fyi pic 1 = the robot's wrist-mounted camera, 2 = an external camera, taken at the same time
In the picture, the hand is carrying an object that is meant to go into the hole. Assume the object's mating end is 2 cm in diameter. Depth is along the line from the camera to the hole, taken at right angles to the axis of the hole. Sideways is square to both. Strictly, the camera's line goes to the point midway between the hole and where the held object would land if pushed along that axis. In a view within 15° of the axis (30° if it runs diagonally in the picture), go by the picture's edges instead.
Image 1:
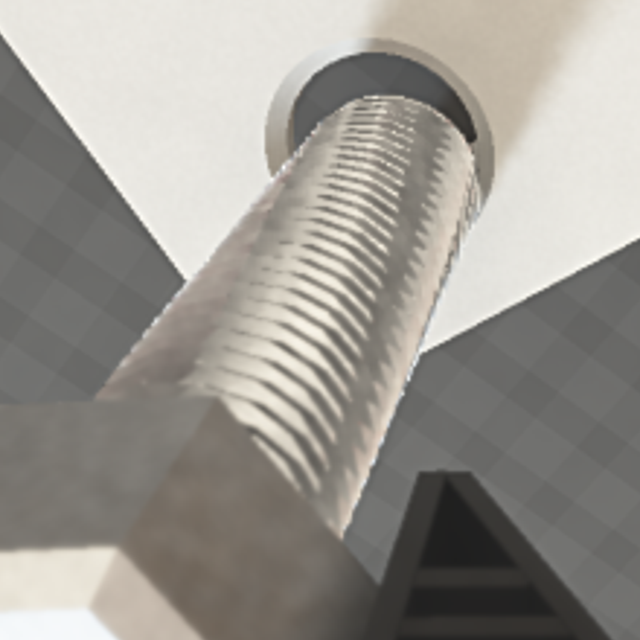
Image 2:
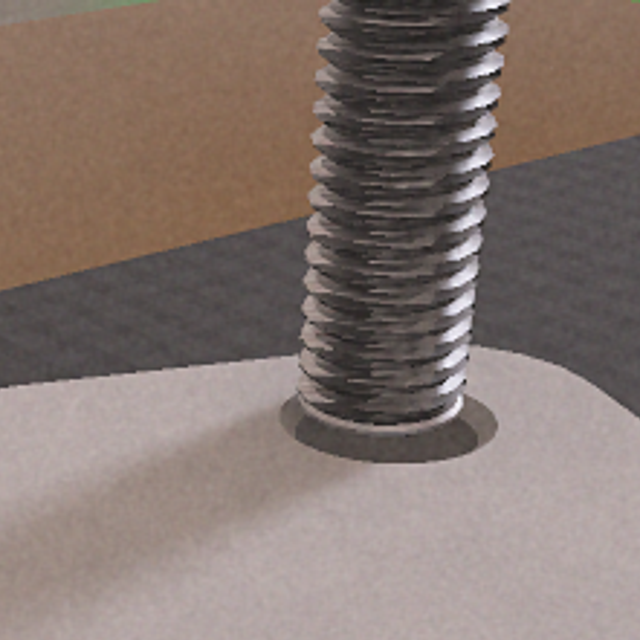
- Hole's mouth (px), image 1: (380, 153)
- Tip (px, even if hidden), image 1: (393, 180)
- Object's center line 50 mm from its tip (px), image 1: (292, 349)
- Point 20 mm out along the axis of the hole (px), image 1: (345, 215)
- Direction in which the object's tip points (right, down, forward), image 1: [0.00, -0.46, 0.89]
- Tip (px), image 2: (378, 404)
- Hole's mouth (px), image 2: (387, 418)
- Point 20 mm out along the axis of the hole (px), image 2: (403, 251)
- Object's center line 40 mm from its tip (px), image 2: (409, 54)
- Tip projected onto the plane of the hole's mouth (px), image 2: (378, 408)
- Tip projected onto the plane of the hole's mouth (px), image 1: (394, 178)

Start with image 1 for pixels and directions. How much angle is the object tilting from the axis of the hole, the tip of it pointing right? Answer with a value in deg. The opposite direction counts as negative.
1

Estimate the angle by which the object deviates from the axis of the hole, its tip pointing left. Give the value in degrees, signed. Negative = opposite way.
-1

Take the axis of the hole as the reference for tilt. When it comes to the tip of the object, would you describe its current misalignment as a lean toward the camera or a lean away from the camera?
Away

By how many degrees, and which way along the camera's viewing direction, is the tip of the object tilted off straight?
2° away from the camera

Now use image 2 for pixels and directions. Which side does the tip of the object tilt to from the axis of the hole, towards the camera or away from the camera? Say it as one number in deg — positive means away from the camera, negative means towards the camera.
2
